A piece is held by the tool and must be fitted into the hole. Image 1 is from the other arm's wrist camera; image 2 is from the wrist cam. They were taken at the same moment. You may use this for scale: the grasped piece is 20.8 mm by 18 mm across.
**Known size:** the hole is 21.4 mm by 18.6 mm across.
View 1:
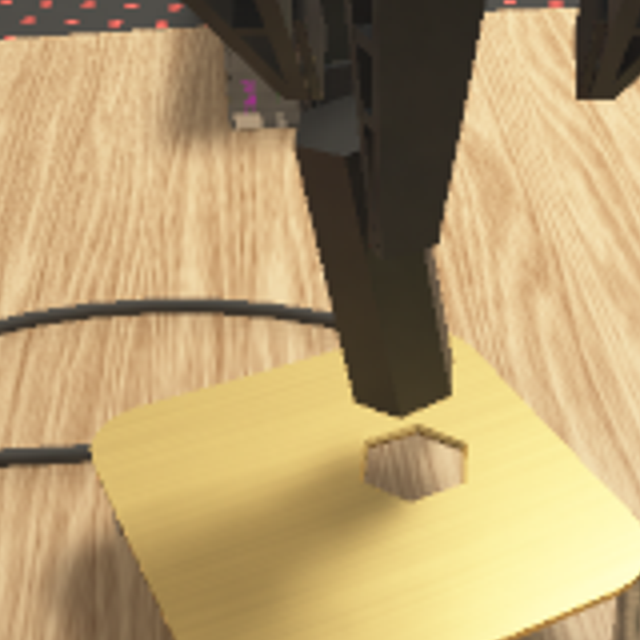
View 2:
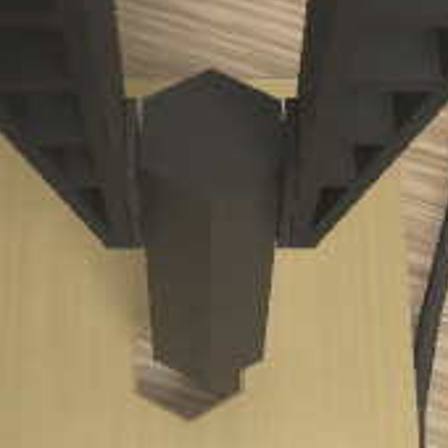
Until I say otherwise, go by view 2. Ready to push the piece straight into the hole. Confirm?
Not yet. Swing the piece's rear end 9° to the near side, pivoting on its leading end. Move the piece 3.7 mm left. Then guide it straight in.
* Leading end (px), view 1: (404, 381)
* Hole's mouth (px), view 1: (413, 461)
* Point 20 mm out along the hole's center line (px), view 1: (412, 379)
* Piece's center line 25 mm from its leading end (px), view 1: (382, 275)
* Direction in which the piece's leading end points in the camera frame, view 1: [0.14, 0.86, 0.49]
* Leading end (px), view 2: (208, 330)
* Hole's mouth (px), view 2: (187, 359)
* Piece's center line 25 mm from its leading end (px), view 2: (209, 255)
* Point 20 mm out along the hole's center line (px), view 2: (185, 324)
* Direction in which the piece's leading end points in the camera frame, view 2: [-0.01, 0.49, 0.87]
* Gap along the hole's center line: 17.1 mm
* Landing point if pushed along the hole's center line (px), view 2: (208, 360)
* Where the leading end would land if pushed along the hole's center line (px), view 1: (405, 450)
